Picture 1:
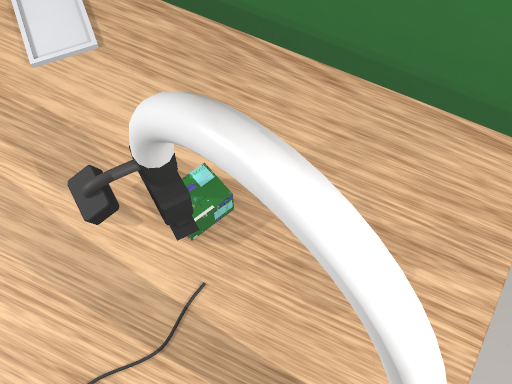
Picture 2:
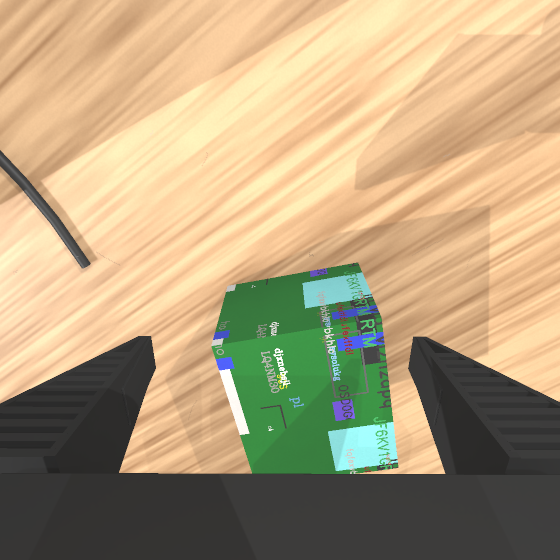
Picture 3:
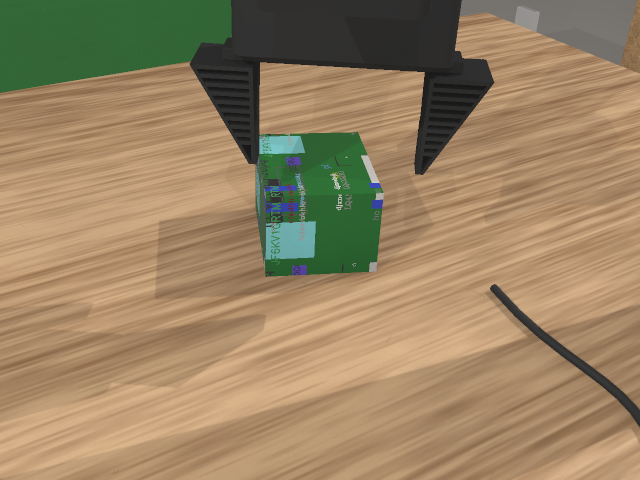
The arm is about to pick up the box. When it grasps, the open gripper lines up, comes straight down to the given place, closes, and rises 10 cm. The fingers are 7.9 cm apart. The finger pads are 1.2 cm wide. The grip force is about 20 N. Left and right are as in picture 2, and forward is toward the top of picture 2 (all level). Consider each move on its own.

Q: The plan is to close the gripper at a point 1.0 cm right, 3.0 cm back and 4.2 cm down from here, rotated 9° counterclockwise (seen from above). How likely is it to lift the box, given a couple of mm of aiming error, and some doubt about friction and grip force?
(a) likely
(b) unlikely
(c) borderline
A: a

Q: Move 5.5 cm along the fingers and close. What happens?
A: It slips out as the fingers close.

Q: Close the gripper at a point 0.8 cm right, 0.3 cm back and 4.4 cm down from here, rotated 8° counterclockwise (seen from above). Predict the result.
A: It's held firmly, and lifts cleanly.

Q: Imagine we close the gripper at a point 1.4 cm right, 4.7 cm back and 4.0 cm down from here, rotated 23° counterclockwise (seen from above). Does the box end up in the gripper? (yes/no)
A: yes

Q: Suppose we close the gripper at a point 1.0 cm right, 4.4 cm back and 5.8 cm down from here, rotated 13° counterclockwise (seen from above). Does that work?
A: Yes

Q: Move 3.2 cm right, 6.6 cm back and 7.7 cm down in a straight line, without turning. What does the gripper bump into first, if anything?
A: The box

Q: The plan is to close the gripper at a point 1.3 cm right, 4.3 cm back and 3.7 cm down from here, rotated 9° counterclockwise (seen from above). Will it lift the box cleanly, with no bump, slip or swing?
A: Yes.

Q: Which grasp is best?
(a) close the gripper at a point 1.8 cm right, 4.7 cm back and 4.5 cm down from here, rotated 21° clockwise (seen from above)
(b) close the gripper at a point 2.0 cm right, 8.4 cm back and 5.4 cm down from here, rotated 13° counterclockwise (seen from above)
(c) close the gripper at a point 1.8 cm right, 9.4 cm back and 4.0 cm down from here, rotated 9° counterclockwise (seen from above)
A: (b)
